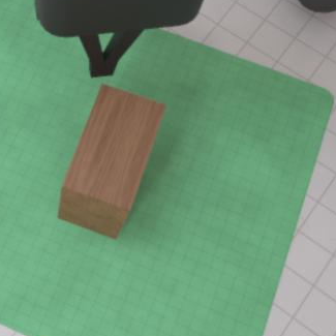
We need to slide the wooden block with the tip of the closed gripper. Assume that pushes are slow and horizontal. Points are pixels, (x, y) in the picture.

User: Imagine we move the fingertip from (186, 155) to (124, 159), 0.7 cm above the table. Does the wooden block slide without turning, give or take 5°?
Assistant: No.
